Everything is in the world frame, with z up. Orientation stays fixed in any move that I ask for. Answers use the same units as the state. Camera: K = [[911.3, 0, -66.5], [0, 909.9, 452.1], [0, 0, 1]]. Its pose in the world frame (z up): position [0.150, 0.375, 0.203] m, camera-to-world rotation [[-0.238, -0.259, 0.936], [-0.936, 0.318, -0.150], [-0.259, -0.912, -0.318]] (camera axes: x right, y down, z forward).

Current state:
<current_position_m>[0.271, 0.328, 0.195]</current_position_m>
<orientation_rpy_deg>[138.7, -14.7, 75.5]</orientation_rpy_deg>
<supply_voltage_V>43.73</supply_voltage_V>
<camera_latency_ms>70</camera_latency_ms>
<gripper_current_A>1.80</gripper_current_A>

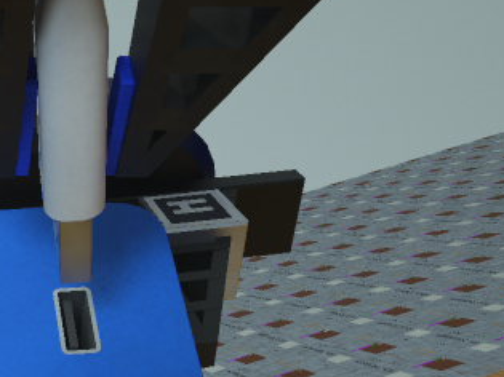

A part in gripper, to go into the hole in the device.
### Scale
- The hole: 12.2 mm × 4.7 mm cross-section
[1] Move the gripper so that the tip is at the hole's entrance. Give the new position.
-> [0.279, 0.327, 0.184]
